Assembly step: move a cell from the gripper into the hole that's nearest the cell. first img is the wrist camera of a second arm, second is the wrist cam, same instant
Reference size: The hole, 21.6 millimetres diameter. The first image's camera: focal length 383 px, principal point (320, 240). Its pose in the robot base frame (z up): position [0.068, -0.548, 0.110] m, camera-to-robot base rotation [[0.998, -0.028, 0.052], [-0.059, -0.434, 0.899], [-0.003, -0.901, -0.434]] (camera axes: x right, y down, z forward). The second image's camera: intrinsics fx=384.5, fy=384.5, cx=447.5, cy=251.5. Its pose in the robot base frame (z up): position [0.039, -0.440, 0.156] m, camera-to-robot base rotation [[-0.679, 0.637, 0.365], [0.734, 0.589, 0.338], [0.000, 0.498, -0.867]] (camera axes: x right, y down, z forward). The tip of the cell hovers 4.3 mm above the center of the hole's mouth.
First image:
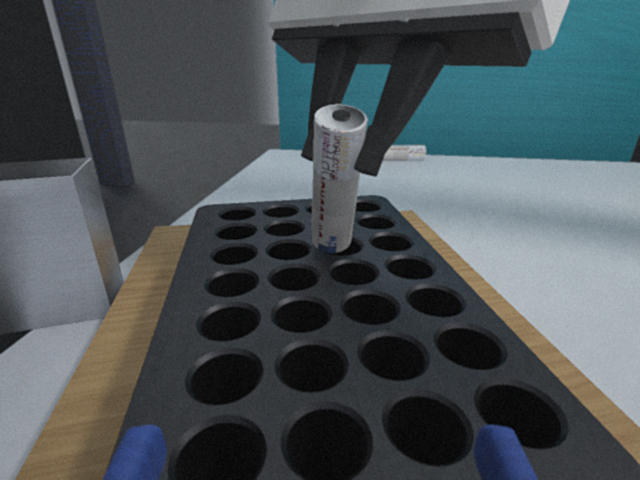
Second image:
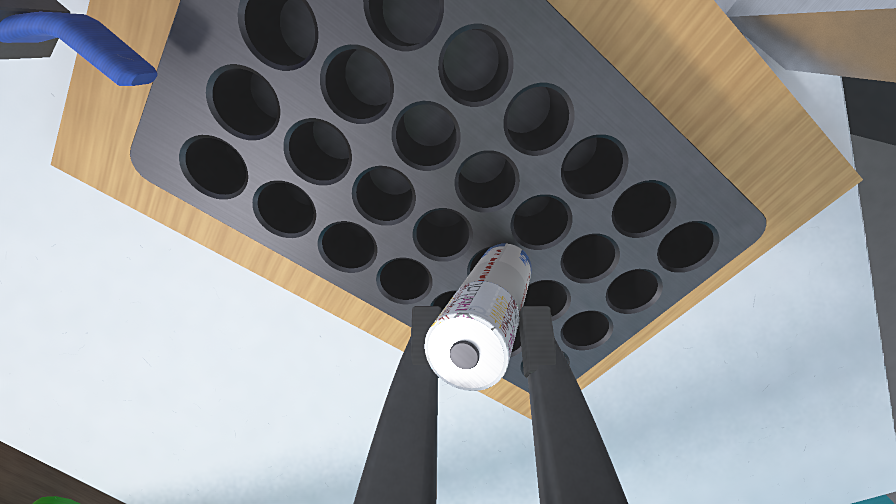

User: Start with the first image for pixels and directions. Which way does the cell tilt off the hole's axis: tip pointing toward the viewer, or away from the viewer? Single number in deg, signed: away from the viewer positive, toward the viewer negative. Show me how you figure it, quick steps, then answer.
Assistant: If it were straight, the cell would be seen about 65° from end-on
It's seen about 43° from end-on
Its rear end leans 65 - 43 = 22° toward the viewer, so its tip points away from the viewer
Final answer: +22
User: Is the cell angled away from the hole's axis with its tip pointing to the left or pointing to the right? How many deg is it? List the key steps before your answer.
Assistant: Tip at (331, 238)
50 mm back along its center line: (337, 159)
If it were straight, that would be at (332, 142)
The difference has a component of 5.9 px to the right
At about 2.22 px/mm, that's 5.9 / 2.22 = 2.7 mm
Its rear end leans asin(2.7 / 50) = 3° that way, so its tip points to the left
Final answer: 3 degrees left
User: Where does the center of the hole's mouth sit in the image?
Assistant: (340, 245)
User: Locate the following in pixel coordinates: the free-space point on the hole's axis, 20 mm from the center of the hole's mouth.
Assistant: (341, 210)
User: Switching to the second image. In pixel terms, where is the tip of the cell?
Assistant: (505, 268)
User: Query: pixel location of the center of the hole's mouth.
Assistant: (495, 270)
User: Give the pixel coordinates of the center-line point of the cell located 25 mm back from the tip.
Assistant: (495, 289)
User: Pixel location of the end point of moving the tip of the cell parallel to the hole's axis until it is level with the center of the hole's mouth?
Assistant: (504, 262)
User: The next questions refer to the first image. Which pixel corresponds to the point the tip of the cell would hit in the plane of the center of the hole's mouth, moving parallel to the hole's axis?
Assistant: (331, 245)
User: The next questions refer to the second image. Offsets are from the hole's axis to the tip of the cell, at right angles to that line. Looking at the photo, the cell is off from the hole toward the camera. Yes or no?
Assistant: Yes
